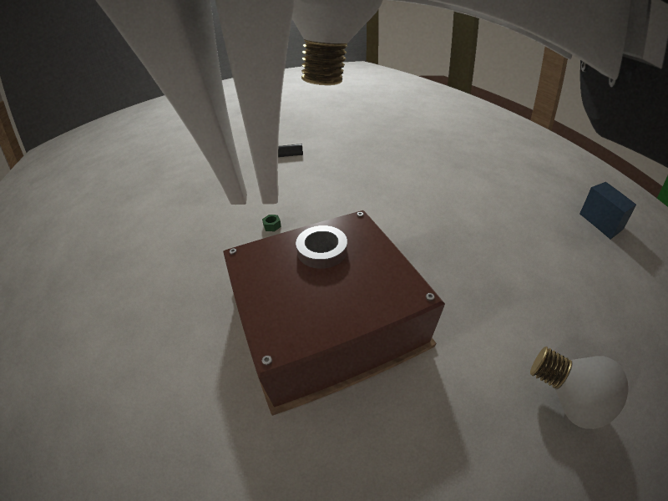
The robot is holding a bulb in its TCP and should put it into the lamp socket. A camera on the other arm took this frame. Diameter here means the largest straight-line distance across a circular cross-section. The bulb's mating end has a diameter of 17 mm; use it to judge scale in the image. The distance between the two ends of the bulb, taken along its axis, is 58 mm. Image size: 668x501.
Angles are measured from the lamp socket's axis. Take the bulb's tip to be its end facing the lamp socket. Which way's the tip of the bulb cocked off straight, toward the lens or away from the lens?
Away

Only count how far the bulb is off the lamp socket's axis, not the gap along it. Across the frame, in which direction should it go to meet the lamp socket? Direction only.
left

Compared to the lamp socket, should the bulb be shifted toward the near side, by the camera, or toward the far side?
Toward the near side, 7.5 mm.

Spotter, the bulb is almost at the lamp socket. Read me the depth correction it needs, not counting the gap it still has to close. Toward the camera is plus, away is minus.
+7.5 mm

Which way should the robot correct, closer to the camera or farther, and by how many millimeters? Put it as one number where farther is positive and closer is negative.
-7.5 mm

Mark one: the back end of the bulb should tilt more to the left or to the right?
left
